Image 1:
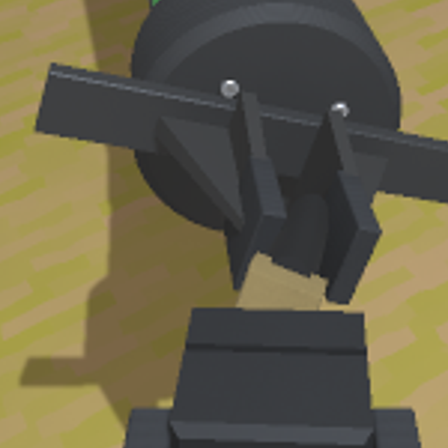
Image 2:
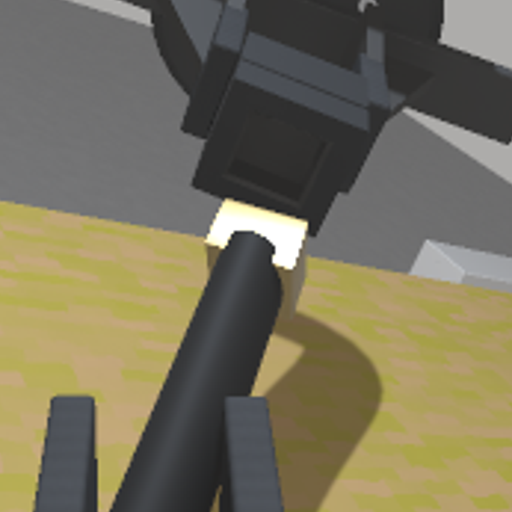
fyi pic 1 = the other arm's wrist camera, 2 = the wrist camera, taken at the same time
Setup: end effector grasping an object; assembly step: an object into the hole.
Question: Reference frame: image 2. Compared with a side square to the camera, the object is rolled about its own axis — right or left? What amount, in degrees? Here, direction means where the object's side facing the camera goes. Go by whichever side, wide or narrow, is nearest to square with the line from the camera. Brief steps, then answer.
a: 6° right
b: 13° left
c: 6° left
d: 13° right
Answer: Across its tip, its midline runs from x=229, y=224 to x=305, y=246
Square to the camera, that would run from x=230, y=218 to x=304, y=252
So it's rolled about 13° left
Answer: b
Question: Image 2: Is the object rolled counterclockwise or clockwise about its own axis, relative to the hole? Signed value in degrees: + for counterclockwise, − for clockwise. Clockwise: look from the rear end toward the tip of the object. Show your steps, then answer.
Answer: Across its tip, its midline runs from x=229, y=224 to x=305, y=246
Matched to the hole, that would run from x=230, y=216 to x=303, y=253
So it's rolled about 18° counterclockwise
Answer: 18
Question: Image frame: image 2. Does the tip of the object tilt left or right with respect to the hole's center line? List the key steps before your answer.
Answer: Tip at x=267, y=235
30 mm back along its center line: x=207, y=391
If it were straight, that would be at x=245, y=364
The difference has a component of 33.9 px left
At about 6.82 px/mm, that's 33.9 / 6.82 = 5.0 mm
Its rear end leans asin(5.0 / 30) = 10° that way, so its tip points right
Answer: Right
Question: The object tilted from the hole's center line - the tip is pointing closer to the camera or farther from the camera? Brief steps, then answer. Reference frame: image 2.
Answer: If it were straight, the object would be seen about 38° from end-on
It's seen about 56° from end-on
Its rear end leans 56 - 38 = 18° farther from the camera, so its tip points closer to the camera
Answer: Closer
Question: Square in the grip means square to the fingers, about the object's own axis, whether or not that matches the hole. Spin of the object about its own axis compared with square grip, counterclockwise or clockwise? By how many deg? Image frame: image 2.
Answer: Counterclockwise, 6°
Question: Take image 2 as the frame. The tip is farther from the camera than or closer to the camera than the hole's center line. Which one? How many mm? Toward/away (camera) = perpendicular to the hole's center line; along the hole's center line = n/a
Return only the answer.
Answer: Farther, 4.2 mm
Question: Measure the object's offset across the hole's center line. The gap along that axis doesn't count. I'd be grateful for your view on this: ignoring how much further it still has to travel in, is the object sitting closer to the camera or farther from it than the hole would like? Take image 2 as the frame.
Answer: farther
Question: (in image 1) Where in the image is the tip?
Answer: x=272, y=319
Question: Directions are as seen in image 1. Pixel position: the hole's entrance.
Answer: x=277, y=376
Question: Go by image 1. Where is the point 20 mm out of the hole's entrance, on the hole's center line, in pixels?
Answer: x=281, y=296
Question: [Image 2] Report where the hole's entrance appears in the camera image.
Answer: x=275, y=160
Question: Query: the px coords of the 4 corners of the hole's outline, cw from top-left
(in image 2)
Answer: x=252, y=114, x=327, y=144, x=298, y=204, x=226, y=175
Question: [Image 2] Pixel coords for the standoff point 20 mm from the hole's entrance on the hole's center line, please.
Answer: x=265, y=222
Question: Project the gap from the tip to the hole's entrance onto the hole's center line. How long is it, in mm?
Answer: 18.0 mm
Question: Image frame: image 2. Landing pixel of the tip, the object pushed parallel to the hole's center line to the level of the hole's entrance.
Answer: x=276, y=178
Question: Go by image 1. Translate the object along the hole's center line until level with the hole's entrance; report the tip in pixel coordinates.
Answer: x=267, y=394
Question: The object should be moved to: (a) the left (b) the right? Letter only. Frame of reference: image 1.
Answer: b
